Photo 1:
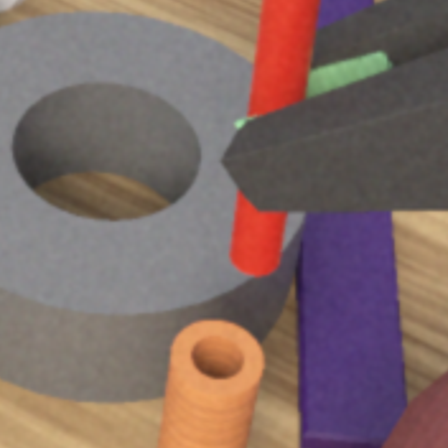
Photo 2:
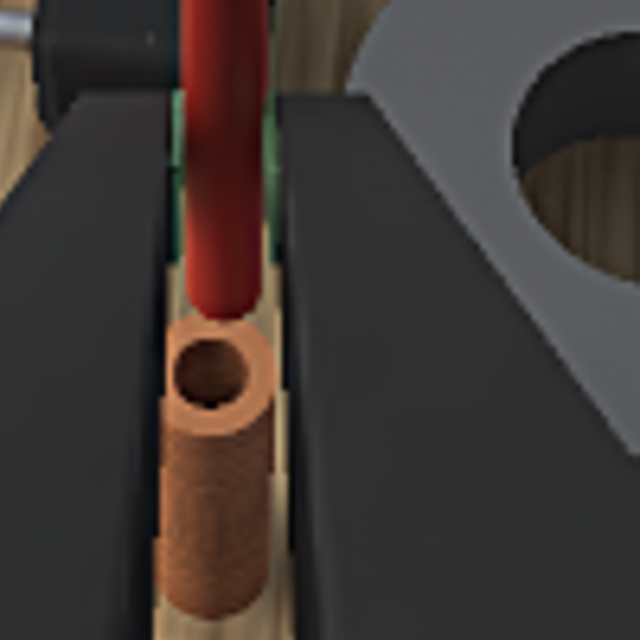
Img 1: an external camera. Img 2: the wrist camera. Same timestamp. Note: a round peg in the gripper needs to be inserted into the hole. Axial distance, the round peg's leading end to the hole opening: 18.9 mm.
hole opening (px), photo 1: [217, 357]
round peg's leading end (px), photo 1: [254, 255]
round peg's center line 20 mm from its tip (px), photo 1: [272, 133]
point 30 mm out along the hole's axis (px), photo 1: [247, 192]
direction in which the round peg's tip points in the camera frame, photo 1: [-0.03, 0.78, 0.62]
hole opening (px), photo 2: [210, 372]
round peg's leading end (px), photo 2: [224, 288]
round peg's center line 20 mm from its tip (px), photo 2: [224, 150]
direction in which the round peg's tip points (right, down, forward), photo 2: [-0.01, 0.65, 0.76]
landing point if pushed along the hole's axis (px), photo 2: [224, 394]
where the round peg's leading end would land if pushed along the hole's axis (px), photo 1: [235, 356]
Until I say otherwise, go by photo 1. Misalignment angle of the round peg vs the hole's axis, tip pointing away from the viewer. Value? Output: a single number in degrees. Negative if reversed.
0
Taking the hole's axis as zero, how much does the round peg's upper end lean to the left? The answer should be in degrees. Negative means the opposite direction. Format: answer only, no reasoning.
2
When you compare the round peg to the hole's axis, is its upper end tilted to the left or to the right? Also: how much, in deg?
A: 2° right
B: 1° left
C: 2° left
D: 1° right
C
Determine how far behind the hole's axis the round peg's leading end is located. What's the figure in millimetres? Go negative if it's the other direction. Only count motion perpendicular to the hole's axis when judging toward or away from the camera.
0.8
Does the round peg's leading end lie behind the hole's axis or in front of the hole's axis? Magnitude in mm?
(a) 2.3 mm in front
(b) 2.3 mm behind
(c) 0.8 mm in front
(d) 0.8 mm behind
d
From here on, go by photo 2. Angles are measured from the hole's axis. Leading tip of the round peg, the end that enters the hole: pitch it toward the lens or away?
Away
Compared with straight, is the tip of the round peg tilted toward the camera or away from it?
The tip is tilted 2° toward the camera.
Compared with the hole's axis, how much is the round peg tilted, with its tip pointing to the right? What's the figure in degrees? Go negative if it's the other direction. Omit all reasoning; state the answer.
0
